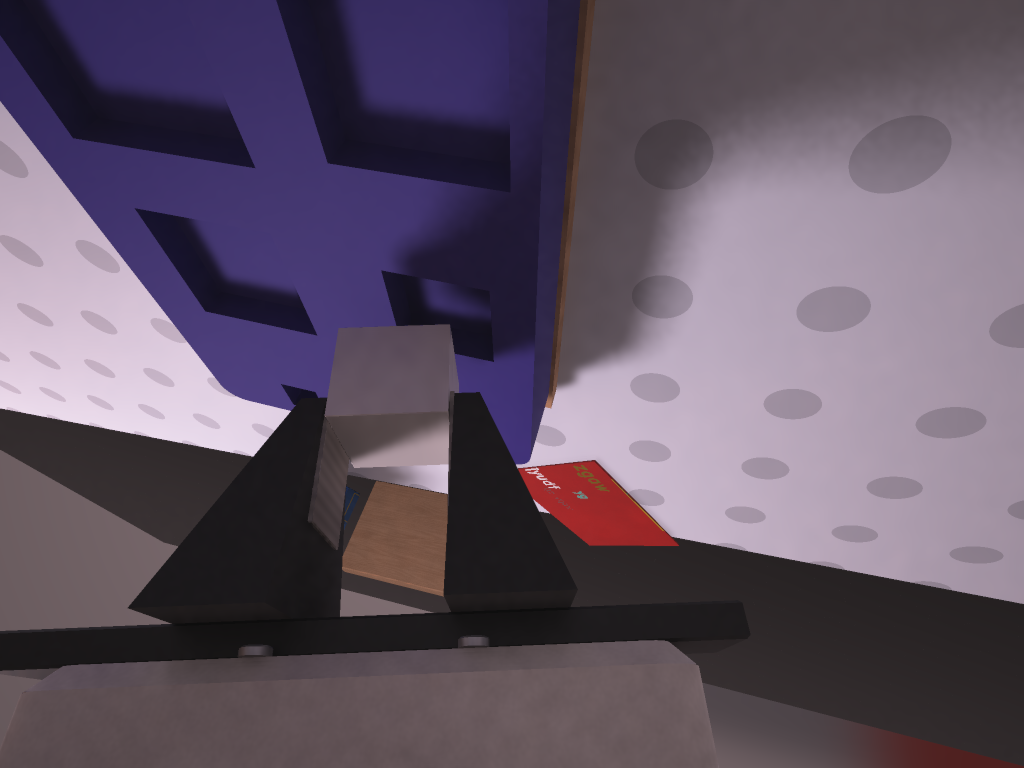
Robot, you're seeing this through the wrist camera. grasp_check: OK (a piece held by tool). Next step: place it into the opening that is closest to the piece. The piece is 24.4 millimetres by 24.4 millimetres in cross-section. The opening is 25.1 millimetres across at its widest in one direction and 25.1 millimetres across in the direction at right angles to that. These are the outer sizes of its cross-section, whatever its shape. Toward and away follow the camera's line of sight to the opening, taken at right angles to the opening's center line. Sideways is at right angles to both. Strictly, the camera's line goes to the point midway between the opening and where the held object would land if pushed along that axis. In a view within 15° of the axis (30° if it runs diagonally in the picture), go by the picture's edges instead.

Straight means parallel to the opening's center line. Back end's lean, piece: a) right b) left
a

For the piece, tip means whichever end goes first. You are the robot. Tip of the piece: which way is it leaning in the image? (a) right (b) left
b

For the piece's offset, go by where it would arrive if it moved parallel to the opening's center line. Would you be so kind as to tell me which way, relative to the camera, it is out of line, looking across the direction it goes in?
Away from the camera

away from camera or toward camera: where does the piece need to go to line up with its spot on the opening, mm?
toward camera, 7.8 mm

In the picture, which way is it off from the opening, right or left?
left
